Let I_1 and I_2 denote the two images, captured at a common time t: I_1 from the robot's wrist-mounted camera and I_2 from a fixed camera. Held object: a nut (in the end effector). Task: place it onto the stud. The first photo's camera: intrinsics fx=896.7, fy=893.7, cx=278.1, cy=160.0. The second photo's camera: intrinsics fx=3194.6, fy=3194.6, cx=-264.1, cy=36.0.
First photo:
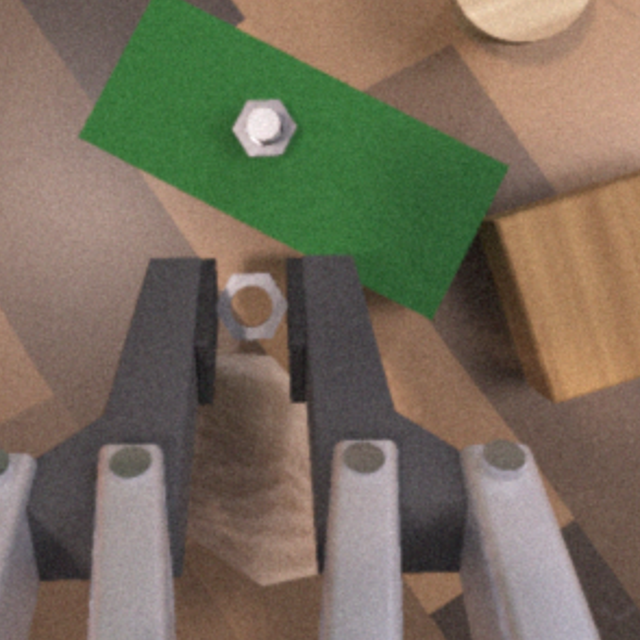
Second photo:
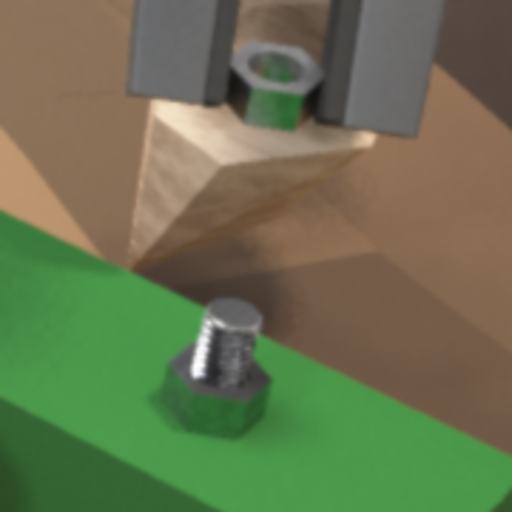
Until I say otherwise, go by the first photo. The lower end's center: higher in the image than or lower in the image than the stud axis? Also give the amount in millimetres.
lower, 29.2 mm
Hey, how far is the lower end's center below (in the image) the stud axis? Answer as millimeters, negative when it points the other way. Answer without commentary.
29.2
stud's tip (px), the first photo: [263, 123]
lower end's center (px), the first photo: [252, 304]
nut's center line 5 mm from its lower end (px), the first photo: [251, 306]
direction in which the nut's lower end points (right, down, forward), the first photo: [0.00, 0.11, 0.99]
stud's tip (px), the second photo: [234, 313]
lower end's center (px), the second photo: [267, 106]
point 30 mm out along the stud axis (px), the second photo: [294, 64]
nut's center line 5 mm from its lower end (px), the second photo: [276, 68]
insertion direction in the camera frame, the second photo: [-0.12, 0.86, 0.49]
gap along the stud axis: 8.5 mm
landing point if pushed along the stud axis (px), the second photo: [252, 171]
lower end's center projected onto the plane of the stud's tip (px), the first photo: [254, 299]
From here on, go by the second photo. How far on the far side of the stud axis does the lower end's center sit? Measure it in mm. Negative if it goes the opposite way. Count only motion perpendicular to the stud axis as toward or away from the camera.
29.2
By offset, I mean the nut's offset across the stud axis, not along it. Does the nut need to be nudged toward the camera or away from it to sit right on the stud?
Toward it
